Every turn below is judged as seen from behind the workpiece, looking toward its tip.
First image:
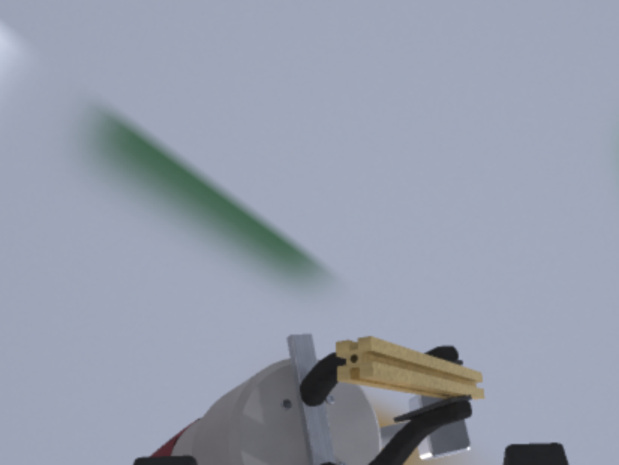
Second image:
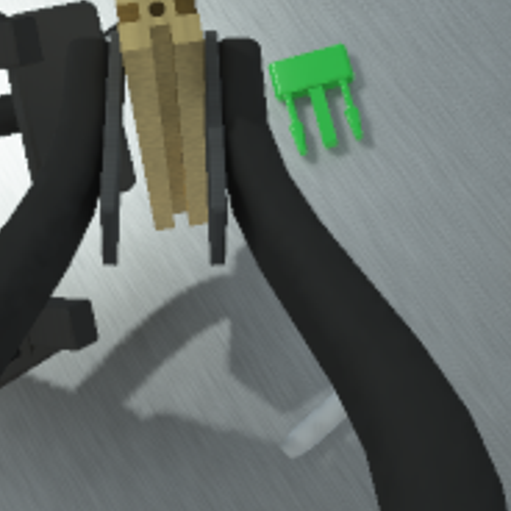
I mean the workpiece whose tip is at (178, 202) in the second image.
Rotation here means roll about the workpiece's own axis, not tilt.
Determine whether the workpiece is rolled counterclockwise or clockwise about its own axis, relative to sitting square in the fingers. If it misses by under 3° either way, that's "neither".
Counterclockwise
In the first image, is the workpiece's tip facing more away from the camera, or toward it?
Toward
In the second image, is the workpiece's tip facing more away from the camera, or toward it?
Away
